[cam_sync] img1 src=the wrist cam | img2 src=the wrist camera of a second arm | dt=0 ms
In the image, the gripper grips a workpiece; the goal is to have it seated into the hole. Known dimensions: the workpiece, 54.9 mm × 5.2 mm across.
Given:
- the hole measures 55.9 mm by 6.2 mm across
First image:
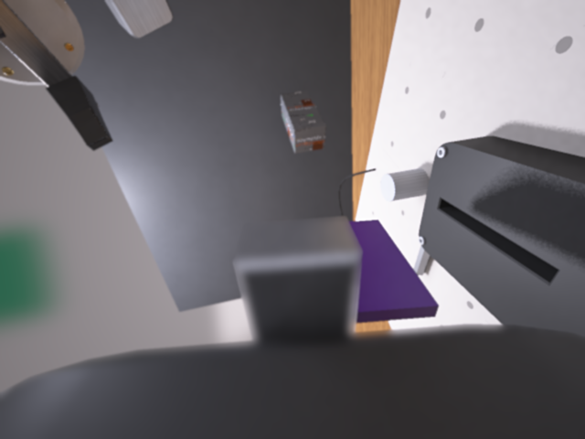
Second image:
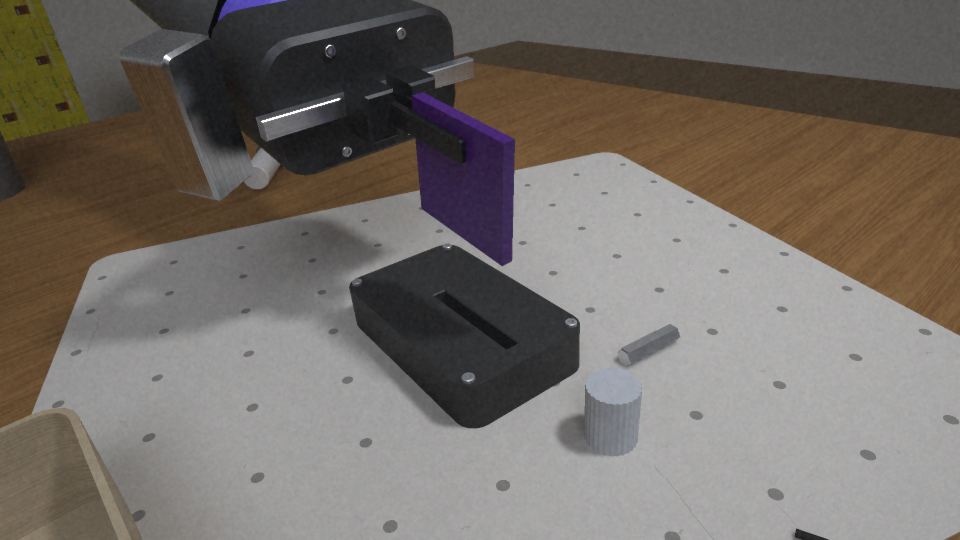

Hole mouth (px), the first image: [483, 232]
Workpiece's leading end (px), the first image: [400, 256]
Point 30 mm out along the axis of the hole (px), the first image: [420, 245]
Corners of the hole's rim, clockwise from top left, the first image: [440, 198], [557, 270], [548, 283], [437, 208]
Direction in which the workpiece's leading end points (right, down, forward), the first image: [1.00, -0.07, 0.01]
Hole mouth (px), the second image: [473, 317]
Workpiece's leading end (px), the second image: [464, 233]
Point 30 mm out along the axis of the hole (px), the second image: [467, 258]
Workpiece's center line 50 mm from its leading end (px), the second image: [459, 122]
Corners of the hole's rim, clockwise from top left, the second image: [433, 294], [444, 290], [518, 342], [506, 348]
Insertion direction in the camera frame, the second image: [0.07, 0.86, 0.50]
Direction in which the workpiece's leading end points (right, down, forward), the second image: [0.01, 0.79, 0.62]
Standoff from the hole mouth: 40.4 mm
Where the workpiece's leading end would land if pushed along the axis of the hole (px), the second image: [471, 313]
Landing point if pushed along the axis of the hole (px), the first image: [487, 238]

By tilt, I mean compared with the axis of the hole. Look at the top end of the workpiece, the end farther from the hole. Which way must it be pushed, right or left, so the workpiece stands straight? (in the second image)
Left

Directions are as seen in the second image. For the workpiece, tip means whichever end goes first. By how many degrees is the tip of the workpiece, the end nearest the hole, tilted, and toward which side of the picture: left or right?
3° to the left

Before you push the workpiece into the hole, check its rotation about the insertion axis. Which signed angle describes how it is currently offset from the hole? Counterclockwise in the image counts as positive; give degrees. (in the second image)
+3°

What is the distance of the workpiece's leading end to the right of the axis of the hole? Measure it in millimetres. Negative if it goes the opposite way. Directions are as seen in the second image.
-0.5

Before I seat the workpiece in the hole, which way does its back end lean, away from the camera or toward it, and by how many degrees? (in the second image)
Toward the camera, by 8 degrees.

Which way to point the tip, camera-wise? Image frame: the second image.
Toward the camera.

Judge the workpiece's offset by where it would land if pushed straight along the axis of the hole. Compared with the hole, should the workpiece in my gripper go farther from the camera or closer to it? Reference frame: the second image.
It should go closer to the camera.

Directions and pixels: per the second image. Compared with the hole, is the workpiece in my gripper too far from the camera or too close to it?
It's too far from the camera.

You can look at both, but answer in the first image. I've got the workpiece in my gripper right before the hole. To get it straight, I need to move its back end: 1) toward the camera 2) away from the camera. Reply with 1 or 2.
1

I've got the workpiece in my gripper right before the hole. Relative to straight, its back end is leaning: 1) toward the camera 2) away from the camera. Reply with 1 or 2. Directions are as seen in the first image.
2

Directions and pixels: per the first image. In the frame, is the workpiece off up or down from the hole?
down

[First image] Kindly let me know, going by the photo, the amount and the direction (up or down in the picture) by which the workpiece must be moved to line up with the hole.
Up, 2.9 mm
